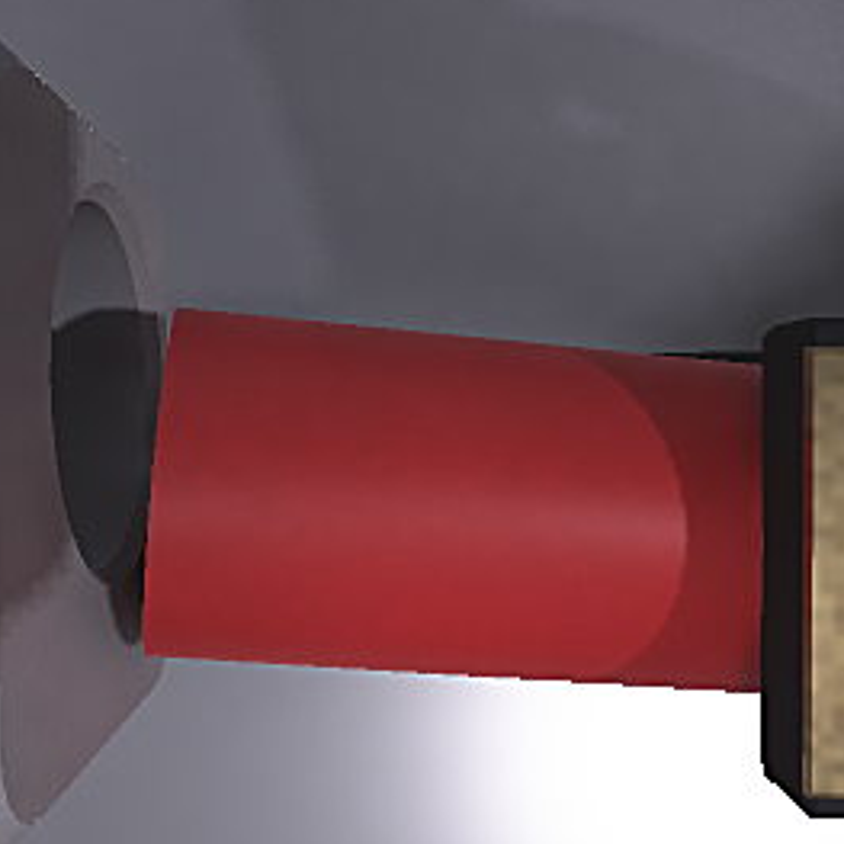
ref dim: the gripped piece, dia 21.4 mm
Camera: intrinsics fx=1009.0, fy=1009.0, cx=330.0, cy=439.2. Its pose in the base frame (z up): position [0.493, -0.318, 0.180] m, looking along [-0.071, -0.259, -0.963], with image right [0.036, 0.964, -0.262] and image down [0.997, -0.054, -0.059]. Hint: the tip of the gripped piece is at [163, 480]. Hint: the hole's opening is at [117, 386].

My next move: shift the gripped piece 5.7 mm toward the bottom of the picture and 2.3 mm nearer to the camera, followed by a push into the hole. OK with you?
Not yet. That move goes the wrong way. Swing the gripped piece's back end 6° toward the top of the picture and 10° nearer to the camera, pivoting on its tip. Shift the gripped piece 5.7 mm toward the top of the picture and 2.3 mm nearer to the camera. Then guide it straight in.

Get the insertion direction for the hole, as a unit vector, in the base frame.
[-0.03, -0.98, 0.20]

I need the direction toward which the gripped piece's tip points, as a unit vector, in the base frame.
[-0.11, -0.92, 0.37]

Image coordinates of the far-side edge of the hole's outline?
[159, 392]

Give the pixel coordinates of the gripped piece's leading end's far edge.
[172, 470]

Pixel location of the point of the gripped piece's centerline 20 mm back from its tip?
[479, 505]

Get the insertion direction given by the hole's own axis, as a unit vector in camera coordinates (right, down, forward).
[-1.00, 0.01, 0.06]

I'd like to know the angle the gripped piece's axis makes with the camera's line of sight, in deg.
87

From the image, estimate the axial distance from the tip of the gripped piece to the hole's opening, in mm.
2.2

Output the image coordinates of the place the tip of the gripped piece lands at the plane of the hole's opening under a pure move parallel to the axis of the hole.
[128, 480]

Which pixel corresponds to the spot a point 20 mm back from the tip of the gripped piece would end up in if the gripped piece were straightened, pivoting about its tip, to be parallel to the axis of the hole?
[489, 477]

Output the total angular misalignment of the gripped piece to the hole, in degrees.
11
